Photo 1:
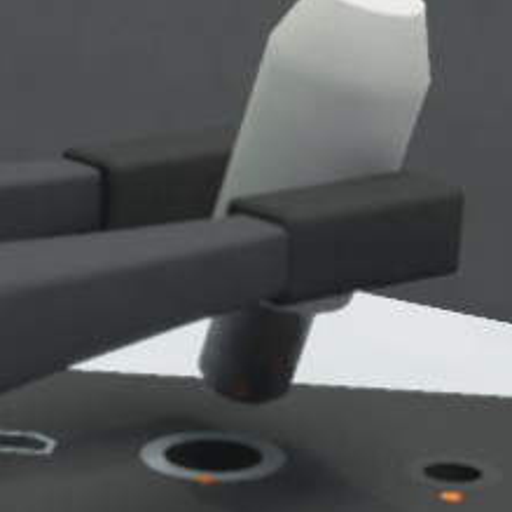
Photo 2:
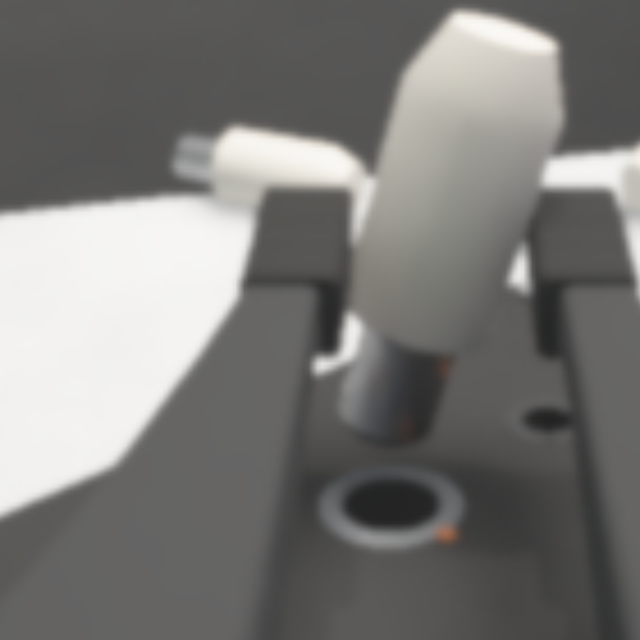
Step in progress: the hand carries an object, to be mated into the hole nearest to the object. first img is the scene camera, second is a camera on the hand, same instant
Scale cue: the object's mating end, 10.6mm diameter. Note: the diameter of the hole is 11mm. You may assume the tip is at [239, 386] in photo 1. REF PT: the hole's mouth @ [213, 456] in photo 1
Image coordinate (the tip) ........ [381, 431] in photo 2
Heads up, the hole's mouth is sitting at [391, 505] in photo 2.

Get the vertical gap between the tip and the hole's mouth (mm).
6.9 mm
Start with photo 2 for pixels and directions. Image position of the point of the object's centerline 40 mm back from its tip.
[486, 87]
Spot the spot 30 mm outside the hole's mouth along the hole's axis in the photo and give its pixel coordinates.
[386, 255]
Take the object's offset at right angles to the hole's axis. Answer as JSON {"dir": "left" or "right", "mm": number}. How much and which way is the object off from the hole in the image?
{"dir": "left", "mm": 0.9}
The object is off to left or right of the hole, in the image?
Left
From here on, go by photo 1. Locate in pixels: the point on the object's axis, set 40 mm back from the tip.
[353, 48]
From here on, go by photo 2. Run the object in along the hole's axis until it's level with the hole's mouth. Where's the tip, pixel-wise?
[382, 484]
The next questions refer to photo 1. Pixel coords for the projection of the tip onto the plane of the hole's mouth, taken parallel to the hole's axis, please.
[236, 446]
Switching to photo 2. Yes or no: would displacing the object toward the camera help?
Yes
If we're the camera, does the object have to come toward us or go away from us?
toward us
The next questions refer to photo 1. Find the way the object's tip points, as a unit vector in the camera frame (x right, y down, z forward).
[-0.20, 0.82, 0.53]
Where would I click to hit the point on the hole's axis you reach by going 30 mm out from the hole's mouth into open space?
[224, 187]
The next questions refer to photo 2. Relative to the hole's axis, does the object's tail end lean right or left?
right
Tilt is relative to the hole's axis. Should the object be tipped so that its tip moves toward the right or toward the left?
Its tip should move toward the right.
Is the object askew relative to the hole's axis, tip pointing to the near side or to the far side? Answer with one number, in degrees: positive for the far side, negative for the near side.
-4
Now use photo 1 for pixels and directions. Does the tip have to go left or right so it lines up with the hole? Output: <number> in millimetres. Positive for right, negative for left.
-2.6
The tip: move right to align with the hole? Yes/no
no
